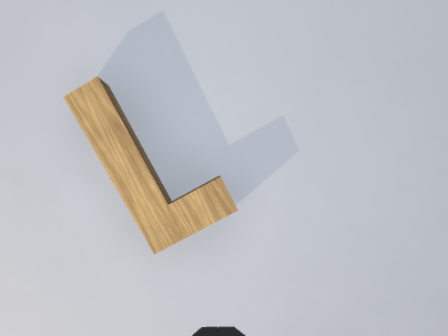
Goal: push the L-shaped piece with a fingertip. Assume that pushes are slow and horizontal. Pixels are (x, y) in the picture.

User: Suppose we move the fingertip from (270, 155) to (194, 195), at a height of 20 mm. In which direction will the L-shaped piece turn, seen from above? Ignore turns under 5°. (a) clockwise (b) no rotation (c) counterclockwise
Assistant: a
